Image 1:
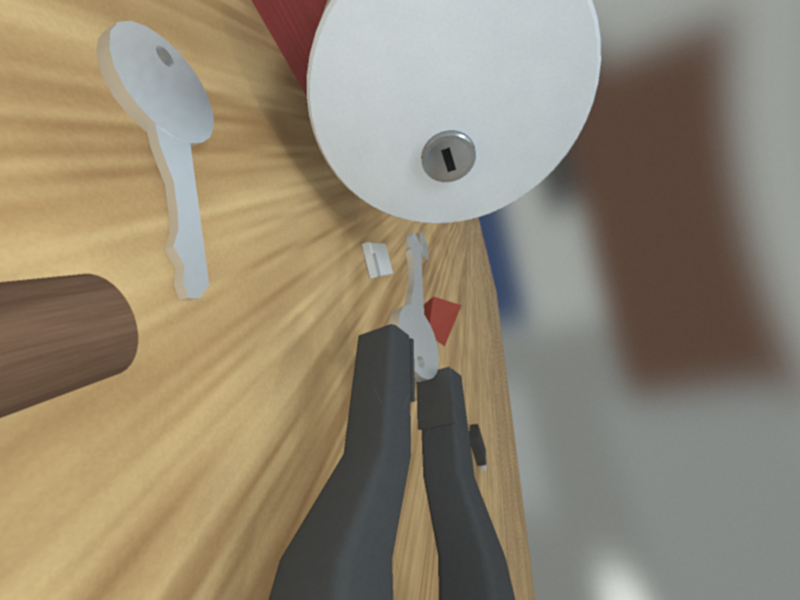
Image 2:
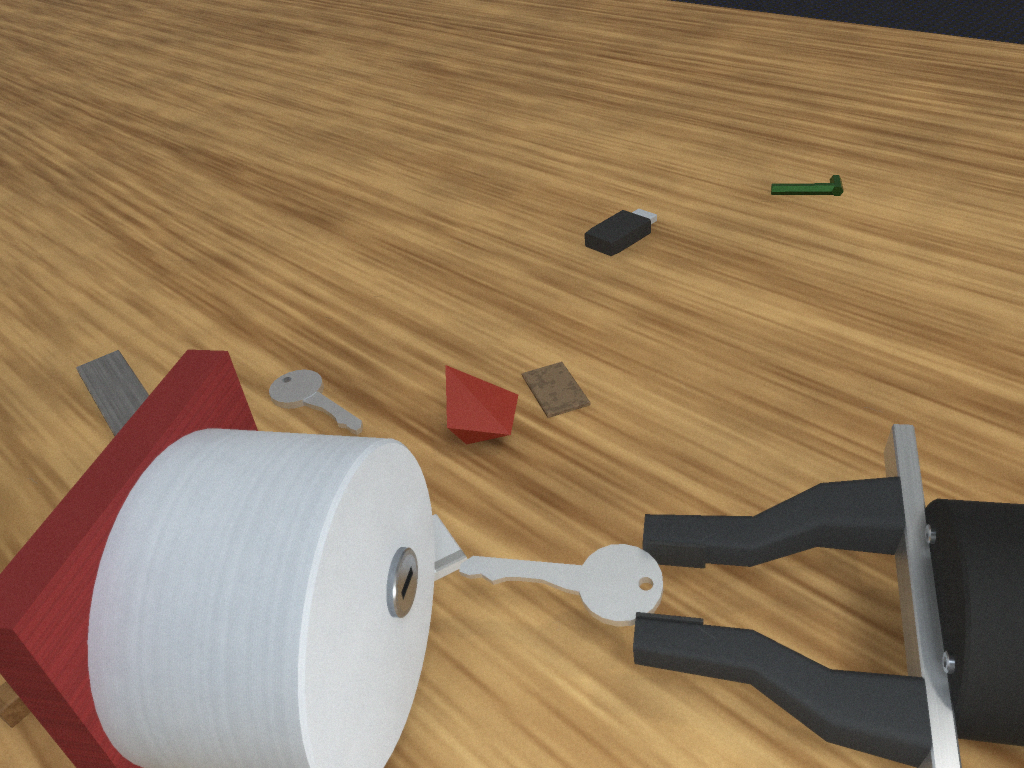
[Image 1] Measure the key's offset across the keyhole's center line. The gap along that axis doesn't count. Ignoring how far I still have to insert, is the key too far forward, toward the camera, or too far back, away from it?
It's too far back.
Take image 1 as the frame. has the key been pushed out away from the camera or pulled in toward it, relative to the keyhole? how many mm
pushed out away from the camera, 26.4 mm
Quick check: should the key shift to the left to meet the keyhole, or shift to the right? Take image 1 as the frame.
It should shift to the right.
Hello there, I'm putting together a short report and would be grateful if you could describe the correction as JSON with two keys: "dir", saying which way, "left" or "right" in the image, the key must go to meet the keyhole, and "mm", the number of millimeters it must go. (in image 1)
{"dir": "right", "mm": 14.4}
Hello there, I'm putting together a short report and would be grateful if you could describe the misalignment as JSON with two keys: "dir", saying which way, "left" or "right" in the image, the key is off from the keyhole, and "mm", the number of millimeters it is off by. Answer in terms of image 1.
{"dir": "left", "mm": 14.4}
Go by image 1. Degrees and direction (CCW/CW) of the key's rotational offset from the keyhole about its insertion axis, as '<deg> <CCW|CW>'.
13 CCW
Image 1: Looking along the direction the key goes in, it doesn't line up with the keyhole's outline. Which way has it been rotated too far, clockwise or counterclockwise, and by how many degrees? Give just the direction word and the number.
counterclockwise 13
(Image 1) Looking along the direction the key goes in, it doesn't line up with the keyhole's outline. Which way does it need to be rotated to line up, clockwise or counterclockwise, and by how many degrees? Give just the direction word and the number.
clockwise 13
